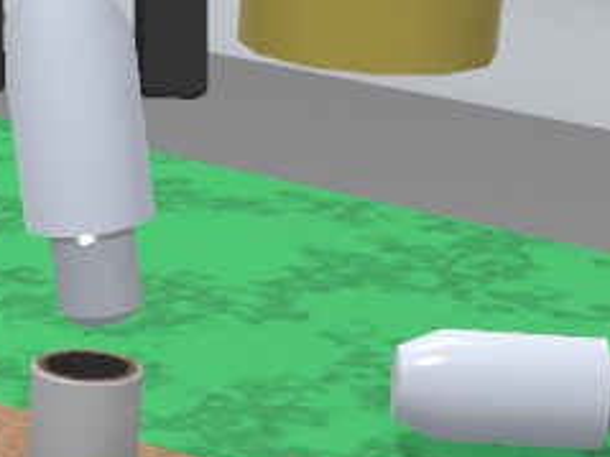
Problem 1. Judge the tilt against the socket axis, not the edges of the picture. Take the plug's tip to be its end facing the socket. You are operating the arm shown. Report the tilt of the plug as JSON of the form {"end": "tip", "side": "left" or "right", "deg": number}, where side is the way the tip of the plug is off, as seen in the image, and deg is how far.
{"end": "tip", "side": "right", "deg": 10.1}
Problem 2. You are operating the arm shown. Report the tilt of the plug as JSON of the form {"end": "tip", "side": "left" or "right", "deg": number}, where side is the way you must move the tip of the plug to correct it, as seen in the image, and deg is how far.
{"end": "tip", "side": "left", "deg": 10.1}
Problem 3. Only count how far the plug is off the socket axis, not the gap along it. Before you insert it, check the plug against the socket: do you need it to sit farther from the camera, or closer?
Farther
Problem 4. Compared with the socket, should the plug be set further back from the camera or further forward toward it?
Further back
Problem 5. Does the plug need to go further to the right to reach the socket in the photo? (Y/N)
N
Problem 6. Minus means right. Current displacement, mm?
-1.7 mm
